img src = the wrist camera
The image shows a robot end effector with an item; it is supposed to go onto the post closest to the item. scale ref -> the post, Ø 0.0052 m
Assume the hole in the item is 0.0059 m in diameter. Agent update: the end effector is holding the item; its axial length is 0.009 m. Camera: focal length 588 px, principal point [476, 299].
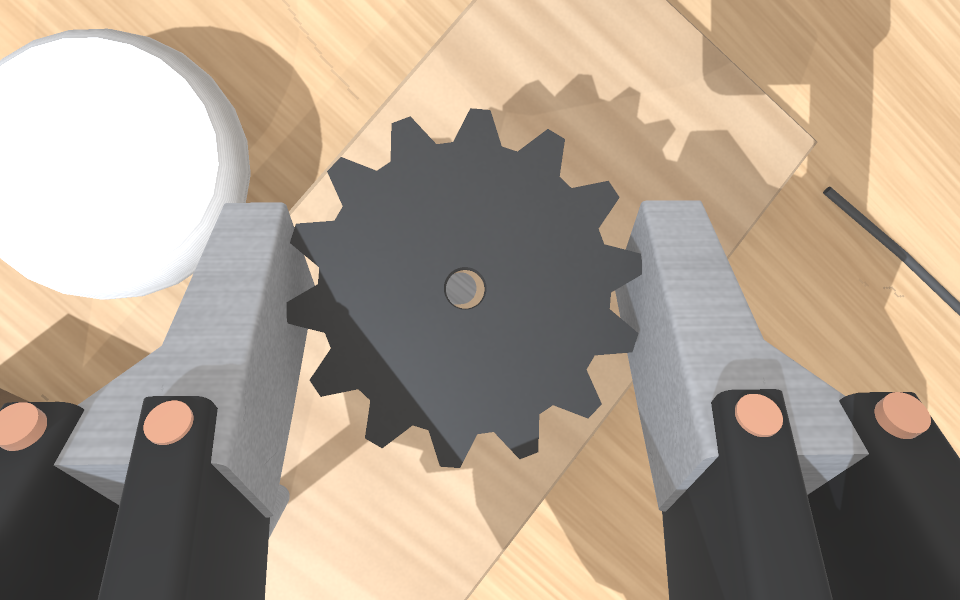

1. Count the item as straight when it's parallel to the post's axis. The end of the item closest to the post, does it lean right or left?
It leans right.

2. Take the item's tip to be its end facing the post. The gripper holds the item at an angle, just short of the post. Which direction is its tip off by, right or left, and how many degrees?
Right, 7 degrees

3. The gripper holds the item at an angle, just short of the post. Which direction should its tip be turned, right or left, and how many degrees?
Left, 7 degrees
